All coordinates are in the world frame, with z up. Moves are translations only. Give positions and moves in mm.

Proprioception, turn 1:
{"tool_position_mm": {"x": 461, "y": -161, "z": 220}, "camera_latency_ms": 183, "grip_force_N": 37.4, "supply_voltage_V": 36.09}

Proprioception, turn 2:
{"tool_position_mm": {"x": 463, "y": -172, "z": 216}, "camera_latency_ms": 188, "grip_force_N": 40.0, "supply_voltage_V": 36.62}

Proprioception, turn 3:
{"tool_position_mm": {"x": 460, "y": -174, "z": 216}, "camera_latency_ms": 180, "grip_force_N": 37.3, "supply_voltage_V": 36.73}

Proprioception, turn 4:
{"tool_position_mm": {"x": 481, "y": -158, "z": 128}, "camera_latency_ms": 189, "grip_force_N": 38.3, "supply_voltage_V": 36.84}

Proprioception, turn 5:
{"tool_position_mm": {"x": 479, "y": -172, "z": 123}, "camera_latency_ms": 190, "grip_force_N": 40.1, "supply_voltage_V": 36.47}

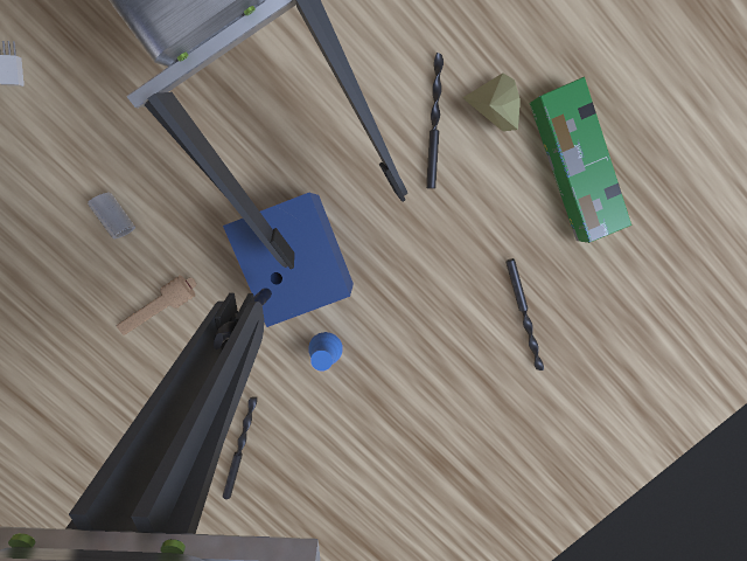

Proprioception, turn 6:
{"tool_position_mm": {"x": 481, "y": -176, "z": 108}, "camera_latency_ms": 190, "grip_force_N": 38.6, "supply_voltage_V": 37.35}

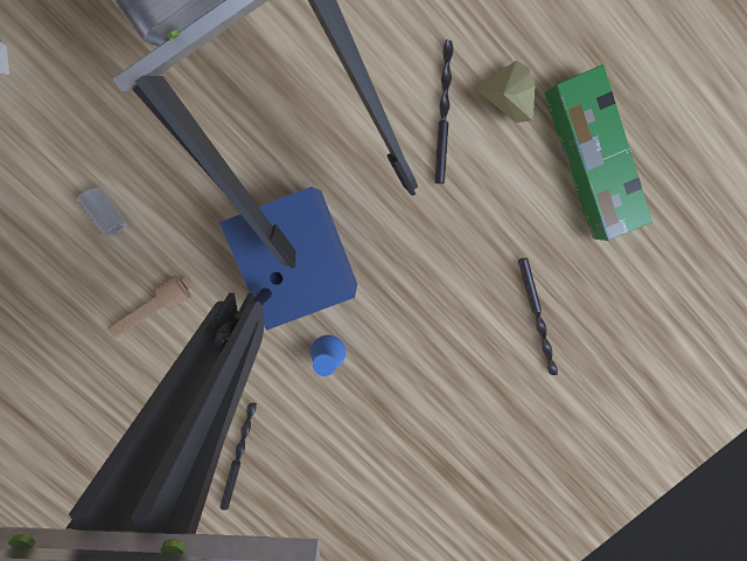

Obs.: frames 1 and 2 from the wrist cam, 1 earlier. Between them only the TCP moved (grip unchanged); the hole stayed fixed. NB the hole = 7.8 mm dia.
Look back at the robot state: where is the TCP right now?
{"x": 481, "y": -176, "z": 108}
